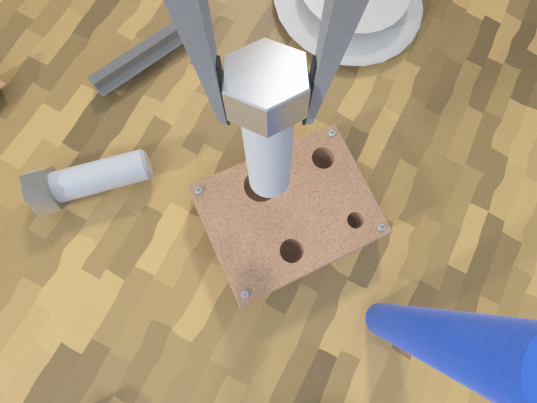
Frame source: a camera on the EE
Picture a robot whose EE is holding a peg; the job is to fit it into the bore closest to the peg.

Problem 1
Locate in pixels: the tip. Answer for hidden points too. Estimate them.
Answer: (269, 181)
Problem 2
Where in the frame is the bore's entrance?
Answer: (260, 185)
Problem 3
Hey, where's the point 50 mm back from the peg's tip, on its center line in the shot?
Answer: (267, 110)
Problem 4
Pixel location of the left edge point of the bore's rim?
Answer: (243, 185)
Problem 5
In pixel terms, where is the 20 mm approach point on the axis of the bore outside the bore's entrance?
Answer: (262, 176)
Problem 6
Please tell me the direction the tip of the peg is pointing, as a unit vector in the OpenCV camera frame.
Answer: [0.03, 0.43, 0.90]
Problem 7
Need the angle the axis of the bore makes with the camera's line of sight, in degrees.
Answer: 15°
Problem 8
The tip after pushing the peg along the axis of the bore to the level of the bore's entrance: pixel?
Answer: (264, 198)
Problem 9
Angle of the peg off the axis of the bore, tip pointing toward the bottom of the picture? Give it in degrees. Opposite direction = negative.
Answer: +13
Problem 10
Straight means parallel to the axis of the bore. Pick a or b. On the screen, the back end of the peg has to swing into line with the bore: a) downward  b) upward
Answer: a
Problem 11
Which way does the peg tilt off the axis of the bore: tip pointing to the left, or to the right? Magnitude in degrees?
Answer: Right, 5°
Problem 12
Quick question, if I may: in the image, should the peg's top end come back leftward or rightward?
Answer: It should come back 5° rightward.
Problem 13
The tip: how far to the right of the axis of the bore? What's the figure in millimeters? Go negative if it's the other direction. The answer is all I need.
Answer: +2
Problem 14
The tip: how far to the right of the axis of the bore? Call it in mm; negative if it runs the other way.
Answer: +2
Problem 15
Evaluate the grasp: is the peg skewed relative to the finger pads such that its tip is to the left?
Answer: No
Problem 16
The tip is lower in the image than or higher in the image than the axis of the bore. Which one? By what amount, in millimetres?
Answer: Lower, 8 mm
